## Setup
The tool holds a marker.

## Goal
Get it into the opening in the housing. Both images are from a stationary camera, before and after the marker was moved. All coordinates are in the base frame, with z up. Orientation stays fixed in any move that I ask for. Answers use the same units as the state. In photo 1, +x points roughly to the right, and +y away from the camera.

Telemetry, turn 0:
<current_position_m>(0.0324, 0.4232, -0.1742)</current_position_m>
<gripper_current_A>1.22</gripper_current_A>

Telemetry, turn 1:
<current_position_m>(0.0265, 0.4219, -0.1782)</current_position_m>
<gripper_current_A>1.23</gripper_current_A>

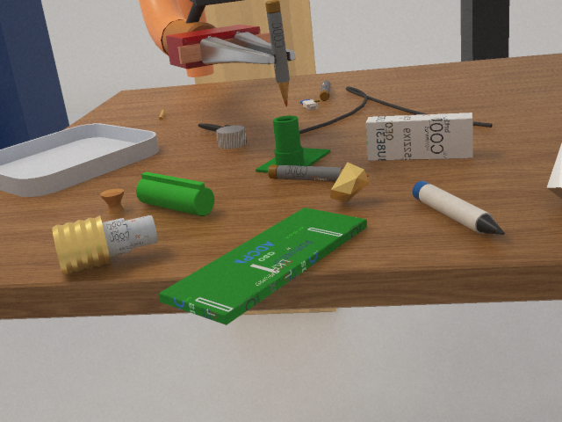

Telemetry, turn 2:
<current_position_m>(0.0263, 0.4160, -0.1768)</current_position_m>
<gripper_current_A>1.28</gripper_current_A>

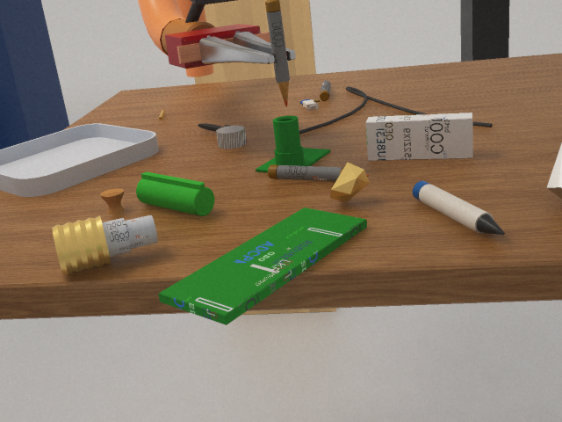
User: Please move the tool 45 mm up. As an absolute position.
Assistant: (0.0263, 0.4160, -0.1318)
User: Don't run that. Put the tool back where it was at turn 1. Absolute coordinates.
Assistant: (0.0265, 0.4219, -0.1782)
